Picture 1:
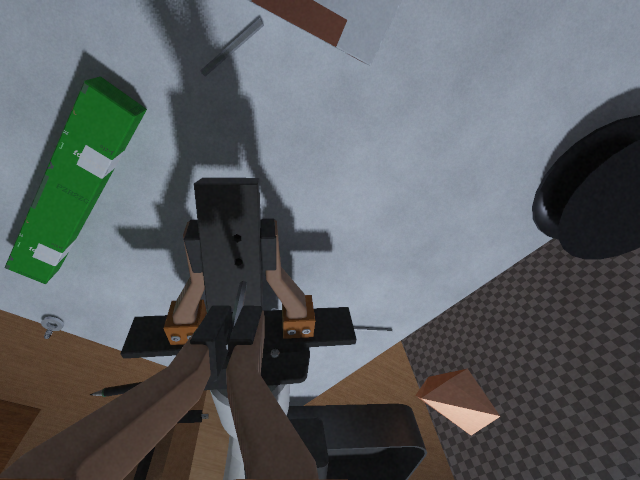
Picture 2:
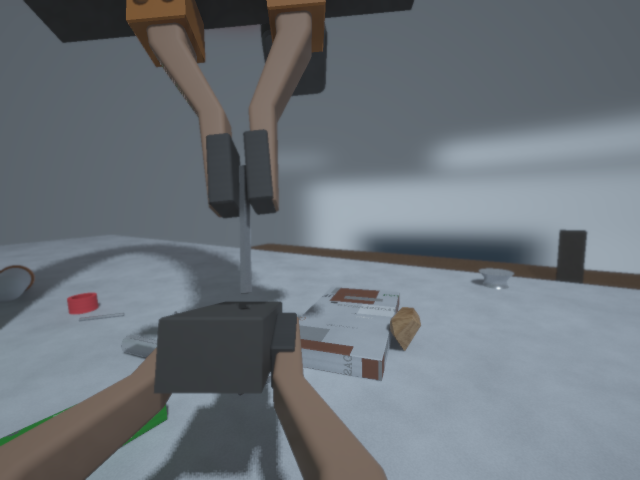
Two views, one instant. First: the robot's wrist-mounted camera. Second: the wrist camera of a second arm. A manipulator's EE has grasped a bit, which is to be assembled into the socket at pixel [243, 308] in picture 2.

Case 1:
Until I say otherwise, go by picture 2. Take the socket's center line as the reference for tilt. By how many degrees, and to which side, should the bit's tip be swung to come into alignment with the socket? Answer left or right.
2.3 degrees, left
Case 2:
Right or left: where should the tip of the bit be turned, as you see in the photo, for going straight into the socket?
left
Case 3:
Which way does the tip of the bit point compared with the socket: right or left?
Right
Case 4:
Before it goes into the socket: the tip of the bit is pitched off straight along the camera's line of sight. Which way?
Away from the lens
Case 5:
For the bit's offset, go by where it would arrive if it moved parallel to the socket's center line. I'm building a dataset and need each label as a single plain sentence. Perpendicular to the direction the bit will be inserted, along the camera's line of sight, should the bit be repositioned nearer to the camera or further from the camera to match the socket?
It should be repositioned further from the camera.
